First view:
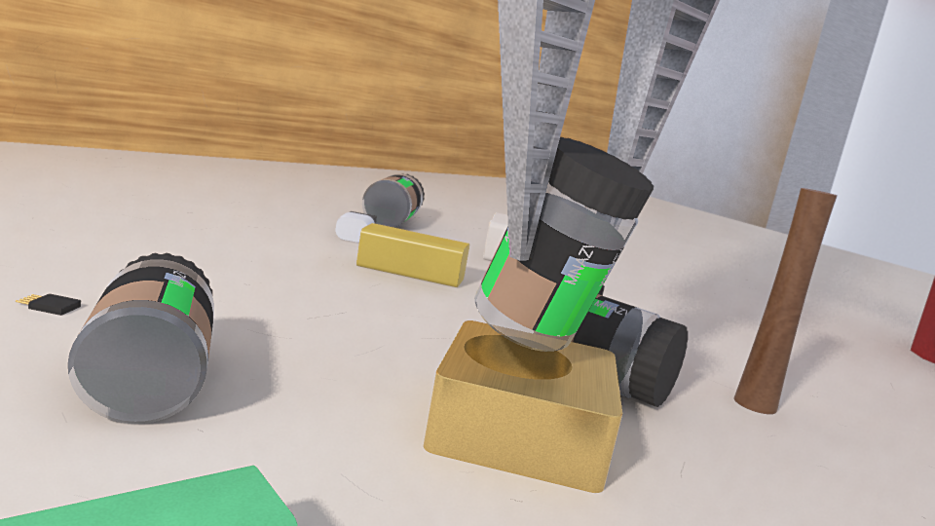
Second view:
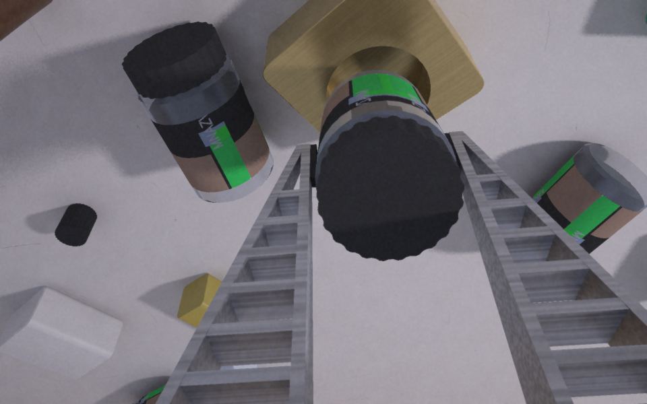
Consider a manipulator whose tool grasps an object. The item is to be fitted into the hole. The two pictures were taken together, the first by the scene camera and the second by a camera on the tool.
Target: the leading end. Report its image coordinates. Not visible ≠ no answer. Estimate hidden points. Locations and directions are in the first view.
(521, 320)

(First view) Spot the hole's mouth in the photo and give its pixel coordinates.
(518, 355)

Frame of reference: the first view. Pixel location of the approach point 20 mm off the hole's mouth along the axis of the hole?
(527, 309)

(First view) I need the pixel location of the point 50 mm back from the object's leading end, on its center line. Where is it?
(576, 215)

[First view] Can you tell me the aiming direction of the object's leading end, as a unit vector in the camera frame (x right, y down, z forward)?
[-0.38, 0.83, 0.40]

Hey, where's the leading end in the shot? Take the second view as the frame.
(374, 121)

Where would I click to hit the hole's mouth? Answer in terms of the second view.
(378, 95)

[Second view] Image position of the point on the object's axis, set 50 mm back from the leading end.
(383, 168)

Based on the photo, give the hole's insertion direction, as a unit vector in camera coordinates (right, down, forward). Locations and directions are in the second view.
[-0.01, -0.69, 0.73]

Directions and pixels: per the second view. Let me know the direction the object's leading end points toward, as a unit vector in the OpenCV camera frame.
[0.03, -0.45, 0.89]

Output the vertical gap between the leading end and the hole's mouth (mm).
13.0 mm

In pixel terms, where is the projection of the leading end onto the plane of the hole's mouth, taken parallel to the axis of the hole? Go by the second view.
(371, 104)

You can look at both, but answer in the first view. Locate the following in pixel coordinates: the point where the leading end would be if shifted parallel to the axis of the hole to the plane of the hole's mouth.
(515, 350)

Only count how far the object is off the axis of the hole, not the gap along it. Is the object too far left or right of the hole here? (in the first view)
left

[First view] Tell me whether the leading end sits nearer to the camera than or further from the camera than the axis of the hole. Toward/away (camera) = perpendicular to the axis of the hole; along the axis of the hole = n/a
Further

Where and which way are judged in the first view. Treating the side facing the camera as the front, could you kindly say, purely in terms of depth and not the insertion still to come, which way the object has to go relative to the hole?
Toward the front

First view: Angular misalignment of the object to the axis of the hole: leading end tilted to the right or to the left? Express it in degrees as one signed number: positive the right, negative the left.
-14

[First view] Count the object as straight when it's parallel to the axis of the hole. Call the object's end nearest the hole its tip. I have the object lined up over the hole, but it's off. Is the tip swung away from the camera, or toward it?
Away from the camera.

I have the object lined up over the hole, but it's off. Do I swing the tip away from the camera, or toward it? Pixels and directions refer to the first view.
Toward the camera.
